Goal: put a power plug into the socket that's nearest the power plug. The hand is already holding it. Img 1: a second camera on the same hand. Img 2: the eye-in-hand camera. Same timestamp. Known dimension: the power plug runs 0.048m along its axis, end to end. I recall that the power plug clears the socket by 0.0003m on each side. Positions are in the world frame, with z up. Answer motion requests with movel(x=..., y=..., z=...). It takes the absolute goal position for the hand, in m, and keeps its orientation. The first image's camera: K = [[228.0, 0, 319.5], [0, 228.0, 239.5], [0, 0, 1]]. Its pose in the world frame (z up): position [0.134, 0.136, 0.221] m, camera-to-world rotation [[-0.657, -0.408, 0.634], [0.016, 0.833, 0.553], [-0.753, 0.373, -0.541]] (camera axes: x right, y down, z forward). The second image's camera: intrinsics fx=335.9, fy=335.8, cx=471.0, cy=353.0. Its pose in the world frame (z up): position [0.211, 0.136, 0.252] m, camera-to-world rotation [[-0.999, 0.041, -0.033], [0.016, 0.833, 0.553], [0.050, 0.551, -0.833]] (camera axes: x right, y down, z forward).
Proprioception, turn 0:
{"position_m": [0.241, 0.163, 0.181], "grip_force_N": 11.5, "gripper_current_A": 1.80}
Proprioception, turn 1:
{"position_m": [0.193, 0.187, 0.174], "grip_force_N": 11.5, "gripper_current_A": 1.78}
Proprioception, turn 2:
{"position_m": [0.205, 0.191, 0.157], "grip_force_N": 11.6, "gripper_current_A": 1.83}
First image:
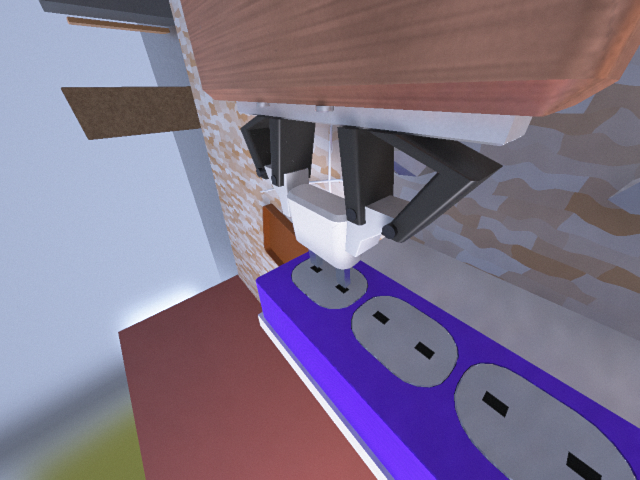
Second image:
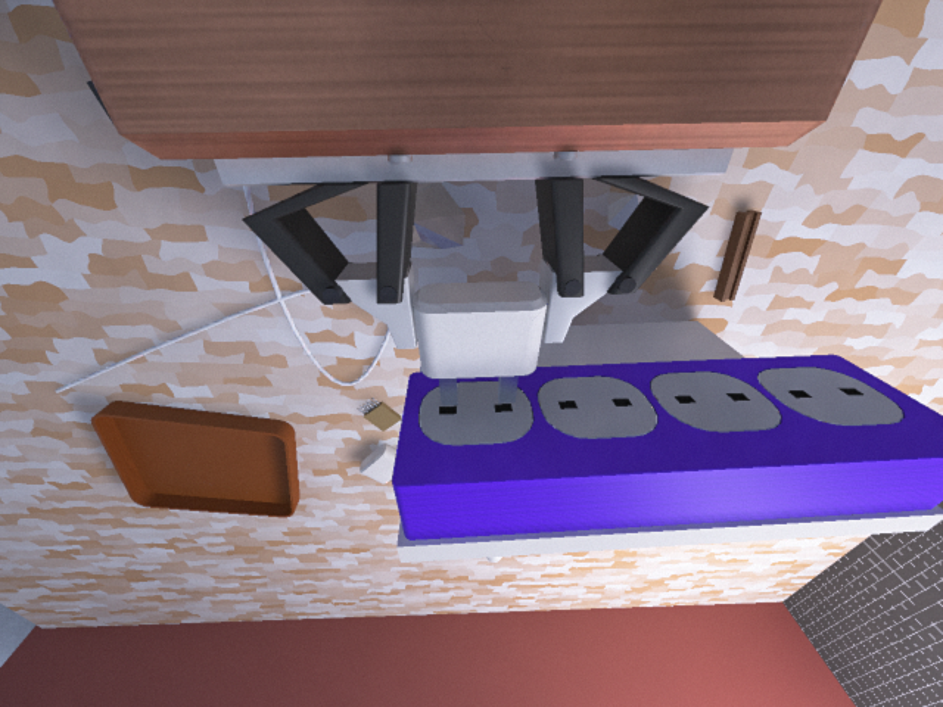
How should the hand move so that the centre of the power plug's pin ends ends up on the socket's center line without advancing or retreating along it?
movel(x=0.206, y=0.191, z=0.157)

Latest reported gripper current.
1.83 A

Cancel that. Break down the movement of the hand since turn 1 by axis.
[0.012, 0.004, -0.017]
